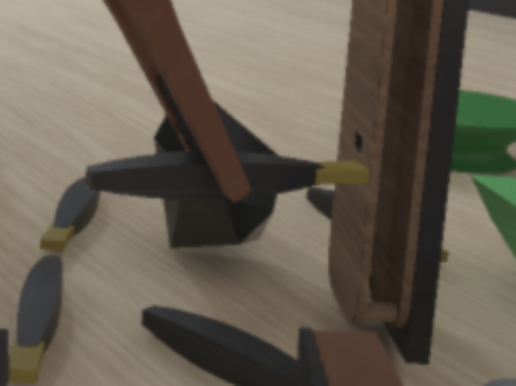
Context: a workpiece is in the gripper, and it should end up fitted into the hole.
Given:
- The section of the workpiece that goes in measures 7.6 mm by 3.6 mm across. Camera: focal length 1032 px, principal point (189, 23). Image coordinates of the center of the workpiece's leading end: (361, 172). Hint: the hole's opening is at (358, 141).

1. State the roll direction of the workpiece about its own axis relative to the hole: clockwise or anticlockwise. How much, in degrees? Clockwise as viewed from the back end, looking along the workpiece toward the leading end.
Can't tell exactly from this view: somewhere between 13° clockwise and 20° anticlockwise. A closer look or another angle would help.

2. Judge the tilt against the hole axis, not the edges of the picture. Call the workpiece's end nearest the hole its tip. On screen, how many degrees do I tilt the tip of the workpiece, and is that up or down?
4°, down

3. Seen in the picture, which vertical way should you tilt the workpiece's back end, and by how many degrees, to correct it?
Up, 4°

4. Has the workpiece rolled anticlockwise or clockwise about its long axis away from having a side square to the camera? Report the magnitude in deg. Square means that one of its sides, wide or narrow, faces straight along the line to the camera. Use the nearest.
Can't tell exactly from this view: probably between 39° clockwise and 6° clockwise. A closer look or another angle would help.

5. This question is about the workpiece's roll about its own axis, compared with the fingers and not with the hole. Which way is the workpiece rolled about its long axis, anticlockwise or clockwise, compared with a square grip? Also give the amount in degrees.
Hard to tell from this view: somewhere between 25° clockwise and 8° anticlockwise. I'd look again from closer, or from another side.

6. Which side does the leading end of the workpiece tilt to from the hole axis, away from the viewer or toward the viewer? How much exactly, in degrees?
16° away

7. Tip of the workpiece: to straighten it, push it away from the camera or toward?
Toward

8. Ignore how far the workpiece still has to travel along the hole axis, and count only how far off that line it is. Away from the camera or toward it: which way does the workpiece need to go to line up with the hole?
away

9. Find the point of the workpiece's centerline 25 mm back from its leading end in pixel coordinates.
(269, 173)

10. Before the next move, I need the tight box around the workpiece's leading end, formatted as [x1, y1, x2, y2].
[353, 160, 369, 183]

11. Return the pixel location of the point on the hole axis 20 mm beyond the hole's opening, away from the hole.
(283, 137)

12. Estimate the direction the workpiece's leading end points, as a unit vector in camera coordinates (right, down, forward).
[0.94, 0.03, 0.35]

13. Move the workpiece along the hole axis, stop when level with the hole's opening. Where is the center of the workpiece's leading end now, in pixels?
(374, 172)
